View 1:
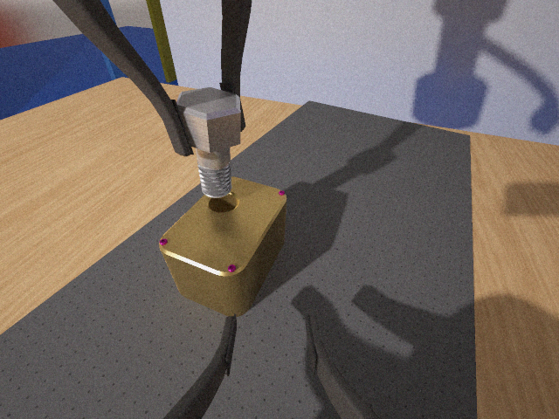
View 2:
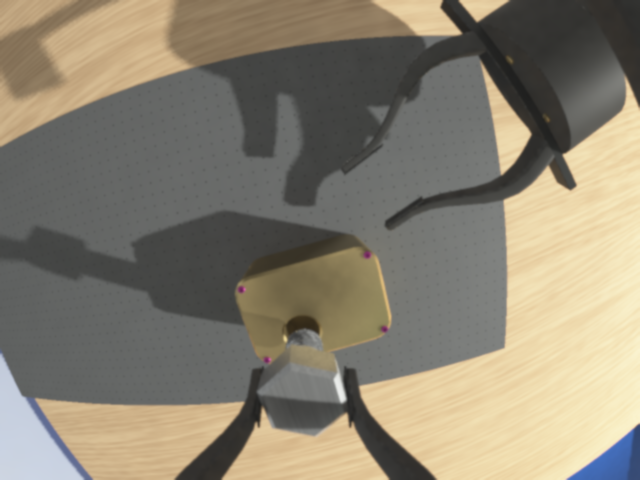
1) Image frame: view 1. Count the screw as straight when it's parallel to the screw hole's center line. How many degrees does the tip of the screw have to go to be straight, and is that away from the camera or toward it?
4°, toward the camera

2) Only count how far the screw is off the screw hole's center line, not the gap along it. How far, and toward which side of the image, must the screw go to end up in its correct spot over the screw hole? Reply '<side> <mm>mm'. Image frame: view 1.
right 3mm

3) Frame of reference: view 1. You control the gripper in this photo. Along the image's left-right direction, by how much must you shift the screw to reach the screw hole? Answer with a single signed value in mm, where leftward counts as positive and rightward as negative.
-3 mm

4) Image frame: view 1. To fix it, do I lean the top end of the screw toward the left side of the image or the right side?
Left side

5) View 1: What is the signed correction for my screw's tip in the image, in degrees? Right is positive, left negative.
3°

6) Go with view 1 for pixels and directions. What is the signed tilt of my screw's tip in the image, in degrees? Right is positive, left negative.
-3°

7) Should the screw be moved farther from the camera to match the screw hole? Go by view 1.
No
